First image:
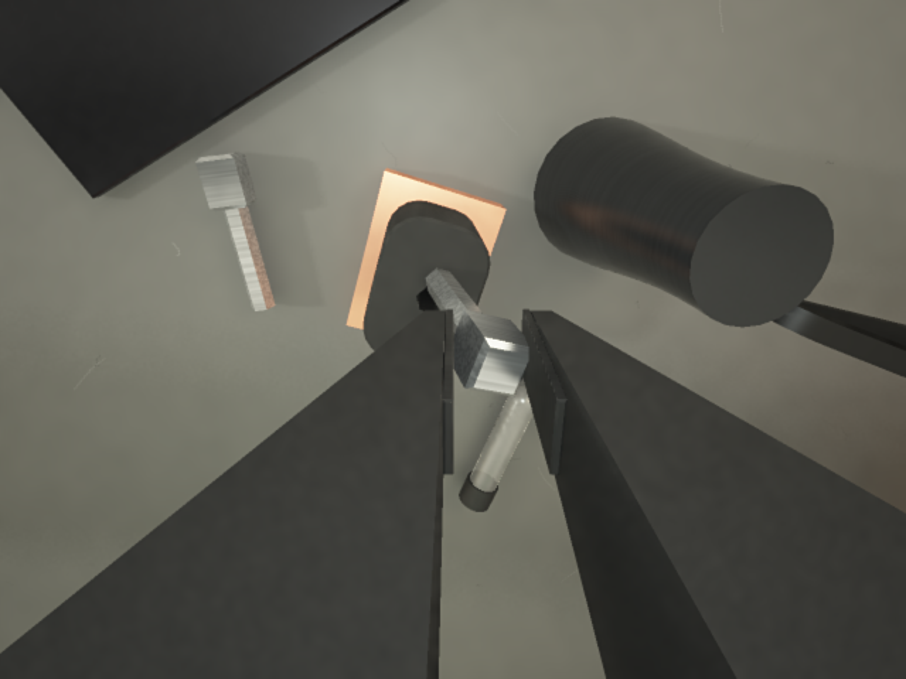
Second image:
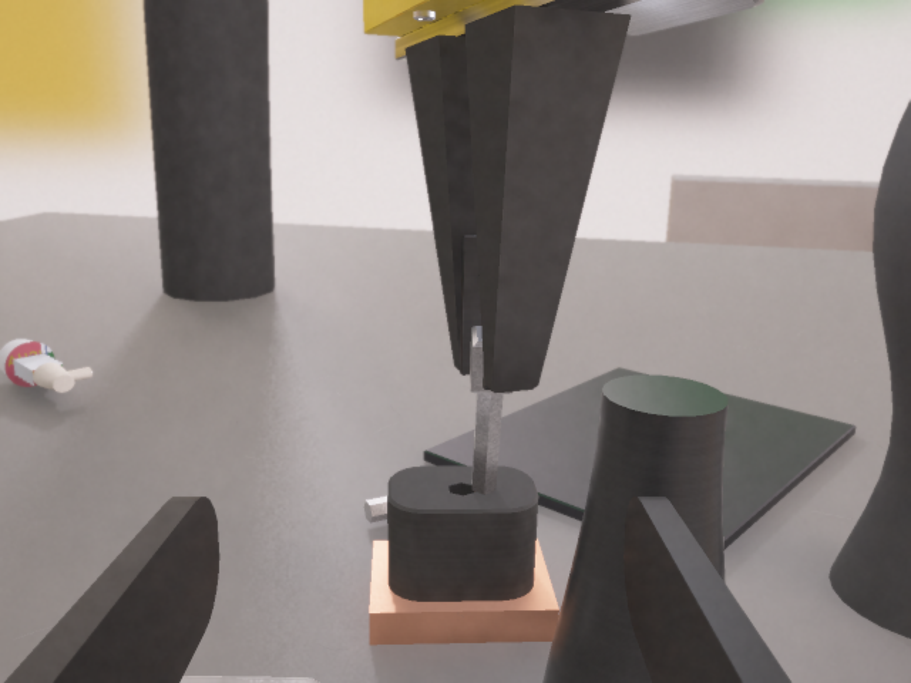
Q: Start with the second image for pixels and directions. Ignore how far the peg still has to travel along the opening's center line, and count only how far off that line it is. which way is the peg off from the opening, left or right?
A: right
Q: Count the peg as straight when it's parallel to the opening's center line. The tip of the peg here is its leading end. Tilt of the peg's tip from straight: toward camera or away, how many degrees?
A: Away, 12°
